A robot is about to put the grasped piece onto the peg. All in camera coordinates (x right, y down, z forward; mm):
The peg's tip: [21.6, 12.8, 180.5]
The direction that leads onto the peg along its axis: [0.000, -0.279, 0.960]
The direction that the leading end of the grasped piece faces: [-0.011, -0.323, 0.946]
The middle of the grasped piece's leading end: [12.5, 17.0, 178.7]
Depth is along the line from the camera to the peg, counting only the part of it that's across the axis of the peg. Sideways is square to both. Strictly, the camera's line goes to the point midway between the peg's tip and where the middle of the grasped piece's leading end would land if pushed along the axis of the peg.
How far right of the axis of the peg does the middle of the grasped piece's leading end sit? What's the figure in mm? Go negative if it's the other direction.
-10
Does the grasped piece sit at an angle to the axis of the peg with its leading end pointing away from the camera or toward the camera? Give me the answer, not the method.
Toward
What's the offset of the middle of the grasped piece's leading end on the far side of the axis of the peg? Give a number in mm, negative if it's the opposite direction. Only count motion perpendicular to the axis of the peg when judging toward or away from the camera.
1
